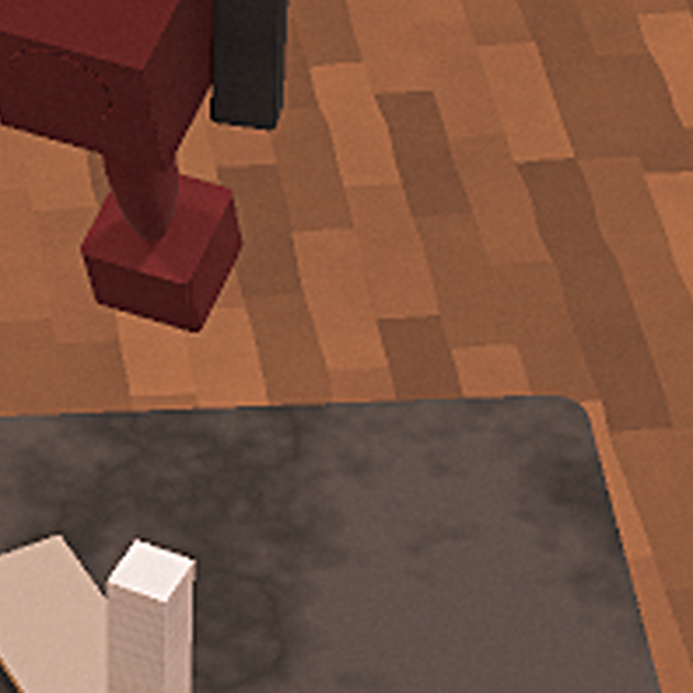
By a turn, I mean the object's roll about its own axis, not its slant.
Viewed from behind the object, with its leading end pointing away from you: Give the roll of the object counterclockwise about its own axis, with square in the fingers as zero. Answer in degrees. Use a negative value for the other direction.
-12

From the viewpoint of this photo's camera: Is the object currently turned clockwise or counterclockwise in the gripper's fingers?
Clockwise

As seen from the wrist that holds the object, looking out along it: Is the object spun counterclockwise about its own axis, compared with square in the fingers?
No

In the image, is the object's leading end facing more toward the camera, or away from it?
Away
